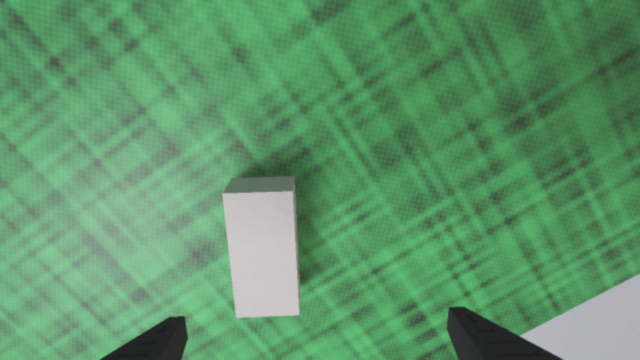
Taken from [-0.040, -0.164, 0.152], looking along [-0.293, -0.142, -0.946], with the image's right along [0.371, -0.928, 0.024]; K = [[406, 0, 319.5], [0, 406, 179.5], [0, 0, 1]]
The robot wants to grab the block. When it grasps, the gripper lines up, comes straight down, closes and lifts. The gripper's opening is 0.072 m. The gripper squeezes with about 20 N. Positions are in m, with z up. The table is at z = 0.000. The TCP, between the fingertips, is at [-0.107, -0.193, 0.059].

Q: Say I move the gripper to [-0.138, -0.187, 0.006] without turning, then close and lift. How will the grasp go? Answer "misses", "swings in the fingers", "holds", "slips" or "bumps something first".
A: holds

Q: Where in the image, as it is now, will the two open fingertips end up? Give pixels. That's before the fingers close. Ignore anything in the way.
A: [188, 294] and [360, 288]

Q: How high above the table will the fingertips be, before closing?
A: 0.006 m

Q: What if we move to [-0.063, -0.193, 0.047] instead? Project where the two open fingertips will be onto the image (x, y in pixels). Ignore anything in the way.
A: [244, 169] and [509, 161]

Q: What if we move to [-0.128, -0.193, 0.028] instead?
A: [195, 314] and [394, 307]
